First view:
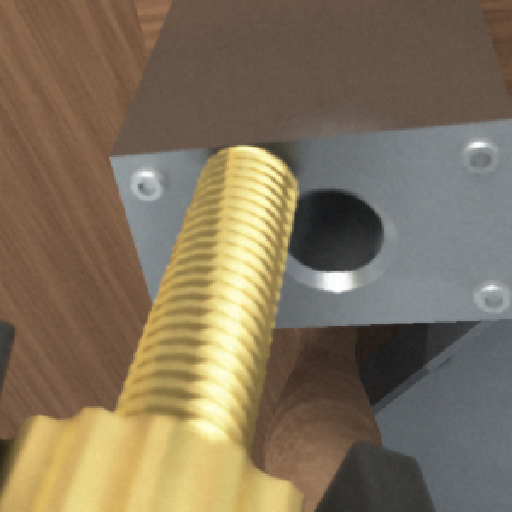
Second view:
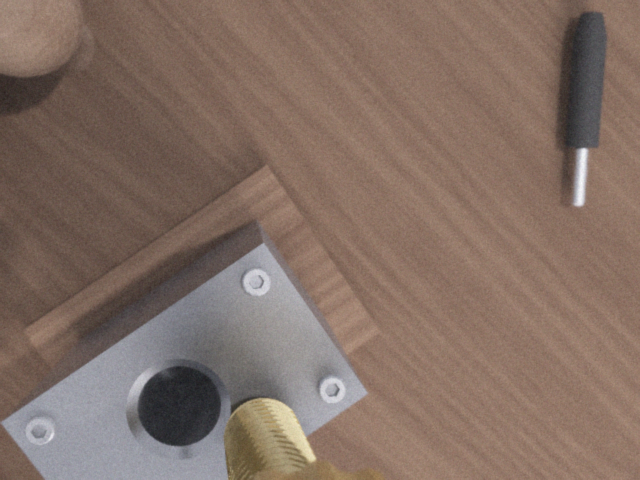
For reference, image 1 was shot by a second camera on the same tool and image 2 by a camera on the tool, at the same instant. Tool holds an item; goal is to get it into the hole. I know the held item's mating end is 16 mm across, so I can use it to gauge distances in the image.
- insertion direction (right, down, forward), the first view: [0.18, -0.46, 0.87]
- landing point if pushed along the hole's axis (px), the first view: [249, 178]
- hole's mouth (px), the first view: [331, 241]
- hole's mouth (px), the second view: [178, 409]

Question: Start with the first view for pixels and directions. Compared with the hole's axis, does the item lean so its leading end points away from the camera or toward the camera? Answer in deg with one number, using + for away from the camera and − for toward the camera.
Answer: 1

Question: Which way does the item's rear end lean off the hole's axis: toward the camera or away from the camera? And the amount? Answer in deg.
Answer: 1° toward
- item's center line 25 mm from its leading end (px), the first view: [219, 291]
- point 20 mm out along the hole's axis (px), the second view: [169, 446]
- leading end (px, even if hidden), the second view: [262, 434]

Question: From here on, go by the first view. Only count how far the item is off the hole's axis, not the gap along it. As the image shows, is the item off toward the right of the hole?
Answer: No

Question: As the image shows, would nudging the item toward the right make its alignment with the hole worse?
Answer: No
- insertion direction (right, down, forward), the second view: [-0.11, -0.09, 0.99]

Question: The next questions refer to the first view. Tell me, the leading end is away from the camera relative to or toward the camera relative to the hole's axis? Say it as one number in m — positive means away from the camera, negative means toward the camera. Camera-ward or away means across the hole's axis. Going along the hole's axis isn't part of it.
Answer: -0.011
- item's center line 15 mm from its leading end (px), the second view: [269, 462]

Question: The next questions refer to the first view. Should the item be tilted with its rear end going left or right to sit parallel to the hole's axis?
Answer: right

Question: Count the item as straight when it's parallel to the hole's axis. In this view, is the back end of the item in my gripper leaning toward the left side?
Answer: Yes
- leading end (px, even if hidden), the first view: [248, 186]
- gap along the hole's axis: 0.002 m
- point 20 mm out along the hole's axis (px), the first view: [329, 330]
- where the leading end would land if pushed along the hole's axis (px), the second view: [261, 430]

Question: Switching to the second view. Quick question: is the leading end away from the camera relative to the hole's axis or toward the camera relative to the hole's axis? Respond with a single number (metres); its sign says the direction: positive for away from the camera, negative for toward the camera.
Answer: 0.003
